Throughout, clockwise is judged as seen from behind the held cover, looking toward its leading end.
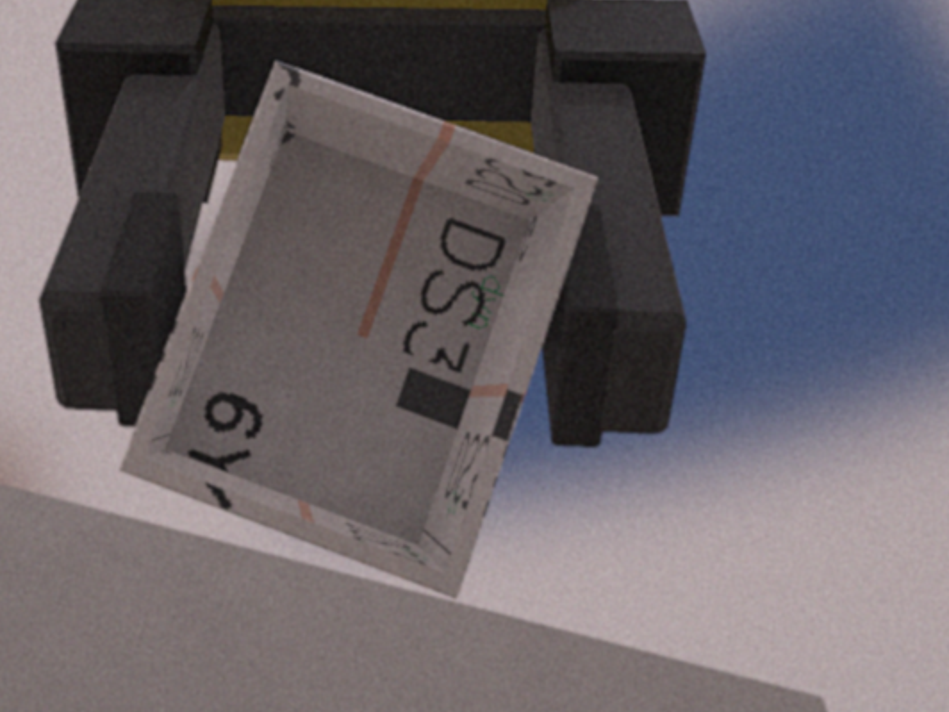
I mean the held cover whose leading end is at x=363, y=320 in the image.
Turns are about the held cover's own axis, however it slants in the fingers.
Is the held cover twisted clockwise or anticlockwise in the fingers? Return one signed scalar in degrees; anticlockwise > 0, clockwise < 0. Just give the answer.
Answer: +18

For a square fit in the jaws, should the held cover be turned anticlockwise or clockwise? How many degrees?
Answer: clockwise, 18°

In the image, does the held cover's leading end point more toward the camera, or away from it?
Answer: toward
